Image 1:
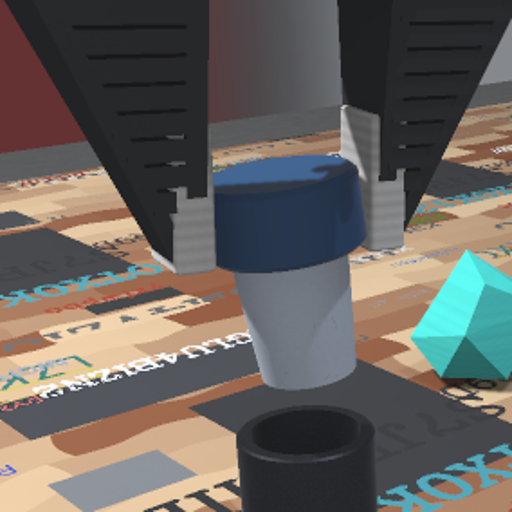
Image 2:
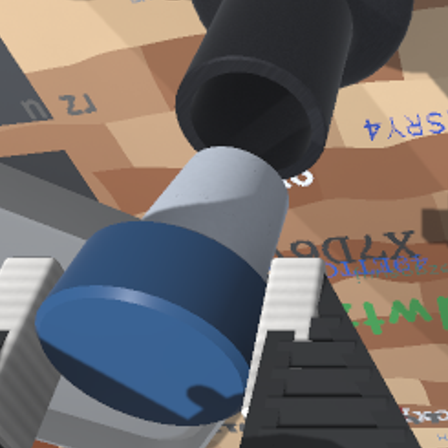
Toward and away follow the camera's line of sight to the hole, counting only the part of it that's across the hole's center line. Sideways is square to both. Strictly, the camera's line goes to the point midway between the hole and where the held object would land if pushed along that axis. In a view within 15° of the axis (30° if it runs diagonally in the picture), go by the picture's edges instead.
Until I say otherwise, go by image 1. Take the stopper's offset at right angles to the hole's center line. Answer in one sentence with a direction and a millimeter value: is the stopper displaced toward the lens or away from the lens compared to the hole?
It is displaced 3 mm toward the lens.

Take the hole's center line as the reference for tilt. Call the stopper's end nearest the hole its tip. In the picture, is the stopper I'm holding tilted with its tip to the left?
No

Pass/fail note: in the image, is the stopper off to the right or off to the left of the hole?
Off to the right

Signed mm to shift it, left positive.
1 mm
